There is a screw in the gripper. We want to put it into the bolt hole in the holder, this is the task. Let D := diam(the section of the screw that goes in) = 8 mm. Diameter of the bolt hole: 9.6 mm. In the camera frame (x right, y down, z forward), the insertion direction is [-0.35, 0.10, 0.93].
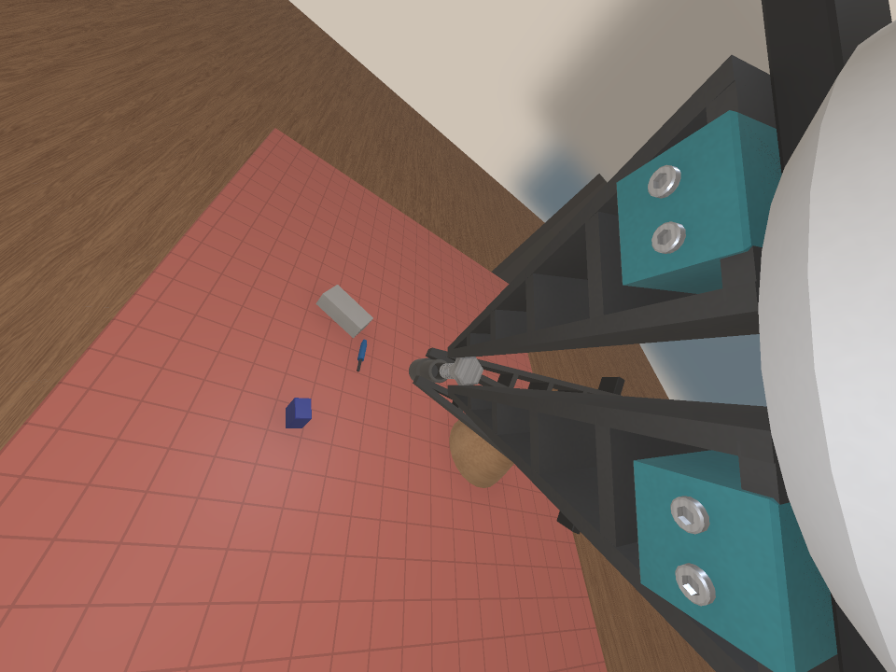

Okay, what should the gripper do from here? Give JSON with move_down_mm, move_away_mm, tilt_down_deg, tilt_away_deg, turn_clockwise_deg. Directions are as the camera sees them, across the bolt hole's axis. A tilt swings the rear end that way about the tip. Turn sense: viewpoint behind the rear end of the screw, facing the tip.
{"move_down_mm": 0.0, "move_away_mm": -0.7, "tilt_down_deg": 0, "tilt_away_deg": 0, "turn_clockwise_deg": 0}
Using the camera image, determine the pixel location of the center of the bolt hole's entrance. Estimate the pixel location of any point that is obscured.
[439, 371]
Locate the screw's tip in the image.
[446, 371]
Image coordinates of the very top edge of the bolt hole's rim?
[439, 362]
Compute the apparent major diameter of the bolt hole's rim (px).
17 px
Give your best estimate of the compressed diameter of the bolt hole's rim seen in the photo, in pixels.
16 px
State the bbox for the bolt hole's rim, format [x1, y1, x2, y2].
[431, 362, 448, 379]
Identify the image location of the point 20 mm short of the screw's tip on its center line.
[460, 371]
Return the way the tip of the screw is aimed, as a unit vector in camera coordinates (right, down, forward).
[-0.35, 0.10, 0.93]
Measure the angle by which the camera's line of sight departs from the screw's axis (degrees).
20°
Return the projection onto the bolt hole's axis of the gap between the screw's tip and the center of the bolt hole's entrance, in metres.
0.0079 m
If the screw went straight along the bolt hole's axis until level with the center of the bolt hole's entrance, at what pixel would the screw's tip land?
[441, 371]
